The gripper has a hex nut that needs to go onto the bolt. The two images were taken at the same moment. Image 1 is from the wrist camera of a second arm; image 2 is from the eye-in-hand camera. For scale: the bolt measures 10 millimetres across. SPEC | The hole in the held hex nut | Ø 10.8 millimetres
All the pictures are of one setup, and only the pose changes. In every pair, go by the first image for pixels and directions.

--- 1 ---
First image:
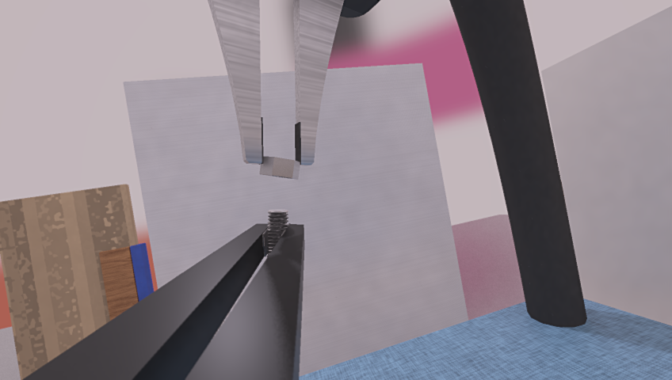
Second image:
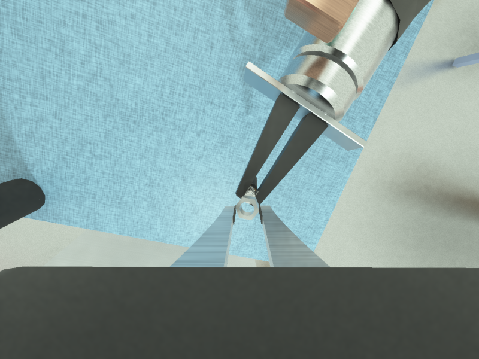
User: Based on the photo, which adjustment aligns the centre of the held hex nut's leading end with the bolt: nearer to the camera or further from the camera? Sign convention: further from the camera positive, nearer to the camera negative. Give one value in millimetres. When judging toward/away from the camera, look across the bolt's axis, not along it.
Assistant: -1.4

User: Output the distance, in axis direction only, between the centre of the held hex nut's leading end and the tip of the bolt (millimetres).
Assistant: 15.7

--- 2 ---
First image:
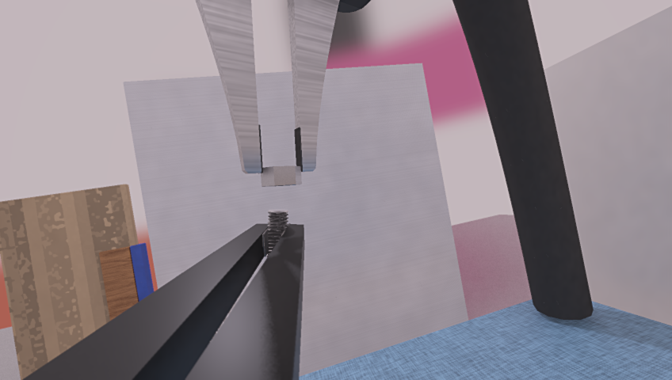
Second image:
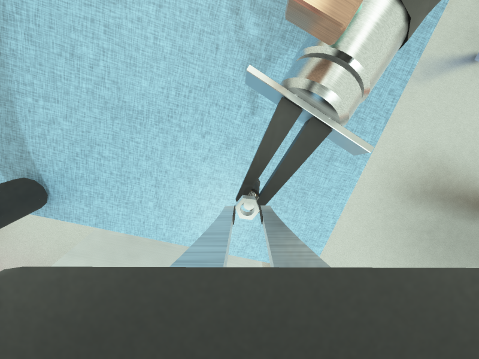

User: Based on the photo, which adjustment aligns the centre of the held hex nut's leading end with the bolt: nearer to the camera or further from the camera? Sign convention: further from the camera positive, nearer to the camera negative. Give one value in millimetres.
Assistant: 3.2

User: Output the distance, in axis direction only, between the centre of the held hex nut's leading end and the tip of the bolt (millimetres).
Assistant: 11.6

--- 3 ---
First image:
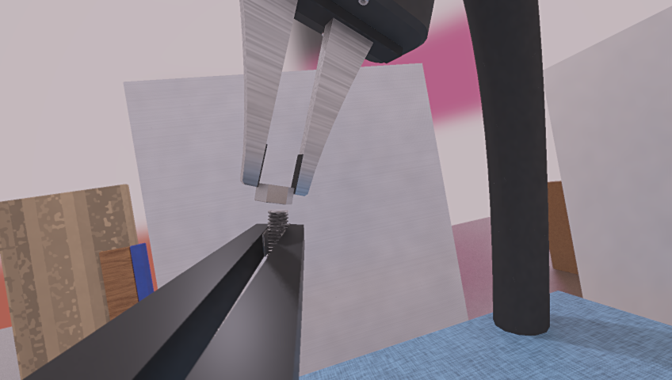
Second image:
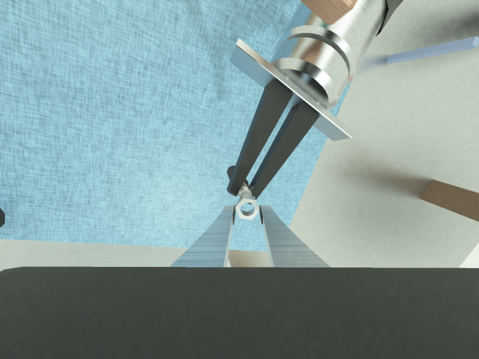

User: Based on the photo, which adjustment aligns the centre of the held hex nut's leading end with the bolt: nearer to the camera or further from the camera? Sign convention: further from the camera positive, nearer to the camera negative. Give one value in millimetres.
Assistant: -6.2

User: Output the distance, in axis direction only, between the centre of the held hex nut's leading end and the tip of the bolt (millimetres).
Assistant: 3.1

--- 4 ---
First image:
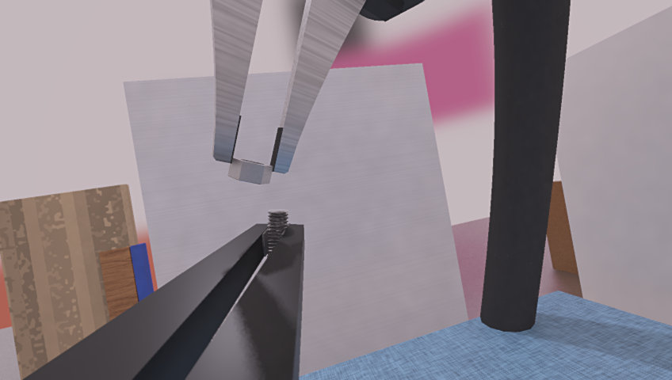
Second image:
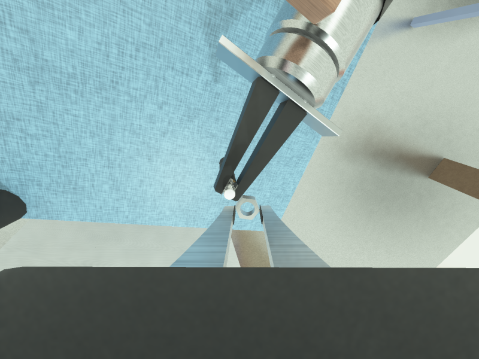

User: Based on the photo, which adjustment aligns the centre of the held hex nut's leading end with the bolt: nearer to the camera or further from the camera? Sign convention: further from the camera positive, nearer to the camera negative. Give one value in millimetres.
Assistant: 0.2

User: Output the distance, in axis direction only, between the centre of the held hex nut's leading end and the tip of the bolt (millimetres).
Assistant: 13.7
